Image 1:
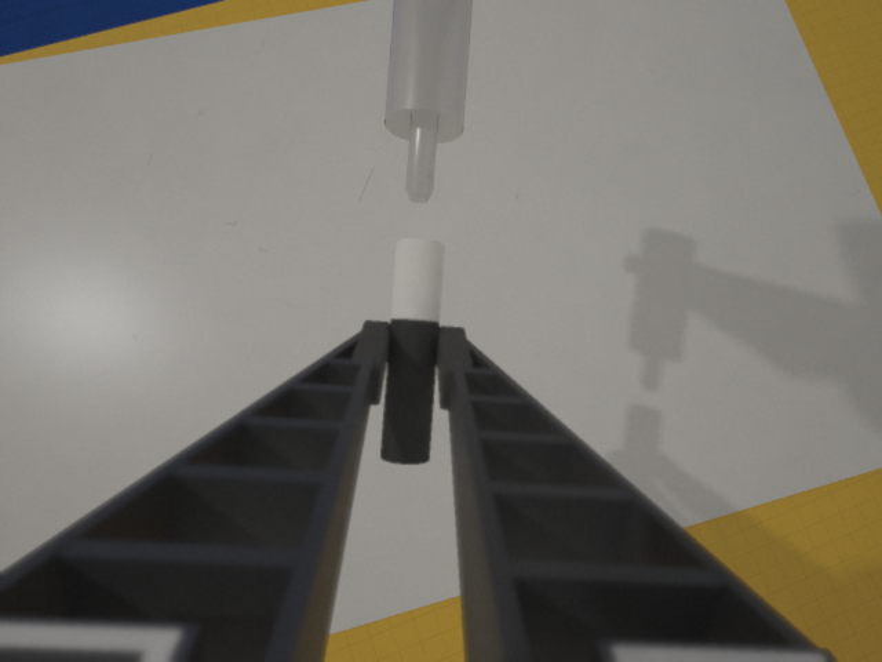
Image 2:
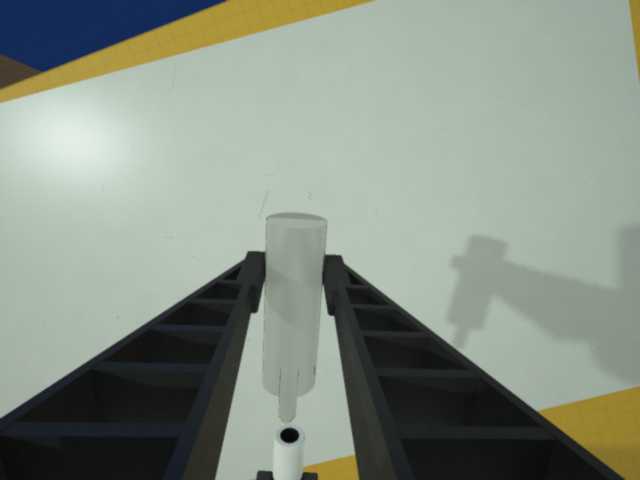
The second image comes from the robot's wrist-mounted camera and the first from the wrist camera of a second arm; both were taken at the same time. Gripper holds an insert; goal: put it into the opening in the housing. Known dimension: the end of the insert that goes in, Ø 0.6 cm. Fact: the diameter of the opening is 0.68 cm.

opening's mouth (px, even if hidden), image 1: [421, 243]
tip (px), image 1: [418, 200]
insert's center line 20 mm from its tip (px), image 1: [425, 110]
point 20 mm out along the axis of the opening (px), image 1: [427, 154]
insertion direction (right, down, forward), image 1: [-0.07, 1.00, -0.04]
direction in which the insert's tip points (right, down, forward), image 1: [-0.07, 1.00, -0.04]
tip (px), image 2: [286, 419]
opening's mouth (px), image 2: [289, 435]
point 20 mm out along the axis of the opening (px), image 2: [292, 388]
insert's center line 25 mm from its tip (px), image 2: [290, 356]
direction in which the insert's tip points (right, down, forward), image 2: [-0.07, 0.95, 0.30]
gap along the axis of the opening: 8.9 mm
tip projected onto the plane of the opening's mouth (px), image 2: [285, 439]
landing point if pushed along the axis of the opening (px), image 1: [415, 241]
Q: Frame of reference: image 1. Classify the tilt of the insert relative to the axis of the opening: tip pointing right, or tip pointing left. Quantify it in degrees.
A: 0°
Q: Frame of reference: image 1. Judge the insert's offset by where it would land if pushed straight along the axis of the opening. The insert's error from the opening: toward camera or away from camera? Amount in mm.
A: Toward camera, 1.9 mm.
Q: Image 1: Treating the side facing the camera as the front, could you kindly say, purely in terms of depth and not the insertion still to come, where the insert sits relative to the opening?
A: In front of it
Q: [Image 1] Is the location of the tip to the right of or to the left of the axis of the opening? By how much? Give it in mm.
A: left, 1.3 mm
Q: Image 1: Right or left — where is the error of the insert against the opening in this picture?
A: Left
